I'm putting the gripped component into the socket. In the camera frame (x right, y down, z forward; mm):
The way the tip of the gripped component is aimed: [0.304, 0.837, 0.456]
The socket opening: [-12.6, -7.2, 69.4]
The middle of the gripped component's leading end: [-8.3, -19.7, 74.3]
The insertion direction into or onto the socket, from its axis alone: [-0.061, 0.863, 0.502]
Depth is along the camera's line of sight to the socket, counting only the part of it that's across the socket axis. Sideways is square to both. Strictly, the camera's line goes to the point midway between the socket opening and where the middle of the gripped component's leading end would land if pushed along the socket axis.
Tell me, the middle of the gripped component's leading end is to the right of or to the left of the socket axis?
Right
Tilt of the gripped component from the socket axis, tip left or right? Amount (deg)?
Right, 21°
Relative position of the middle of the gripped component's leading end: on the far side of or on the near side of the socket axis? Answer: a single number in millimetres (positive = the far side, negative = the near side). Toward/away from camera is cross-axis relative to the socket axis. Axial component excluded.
+9.9
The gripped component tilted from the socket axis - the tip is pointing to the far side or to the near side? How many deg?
Near side, 4°
